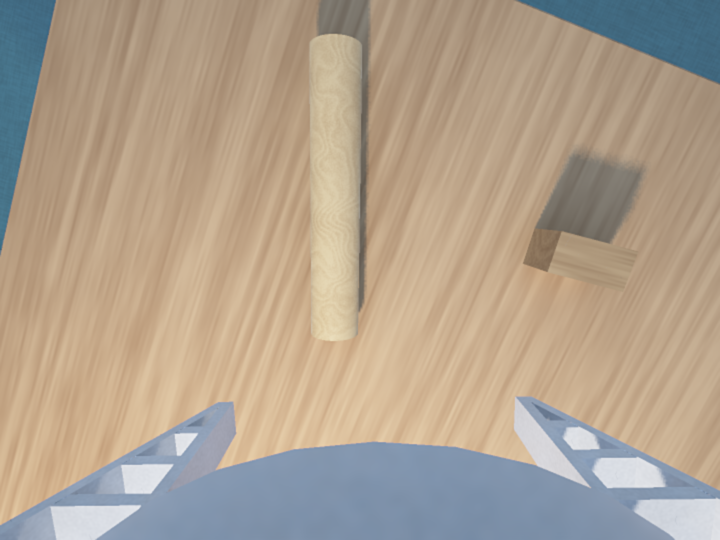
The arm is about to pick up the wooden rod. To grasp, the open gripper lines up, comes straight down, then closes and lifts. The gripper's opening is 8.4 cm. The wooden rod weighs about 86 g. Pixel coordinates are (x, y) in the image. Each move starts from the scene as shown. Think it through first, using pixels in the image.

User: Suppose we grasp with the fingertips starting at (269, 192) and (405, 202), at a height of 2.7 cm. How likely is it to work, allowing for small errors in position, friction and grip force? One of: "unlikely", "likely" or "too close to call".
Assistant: Way in: clear.
The fingers overlap it by 0.5 cm from their tips.
They meet a corner or a slope.
That's too steep for friction to hold.
Answer: unlikely

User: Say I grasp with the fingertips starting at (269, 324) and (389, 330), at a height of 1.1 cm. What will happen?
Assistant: Way in: clear.
The fingers overlap it by 2.1 cm from their tips.
Width at the pads: 3.1 cm
Once gripped, the pads press on it head-on.
Weight: about 86 g
Center of mass: (335, 198), 8.9 cm horizontally from the middle of where it's gripped
The pads can hold that.
Answer: It's held firmly, and lifts cleanly.
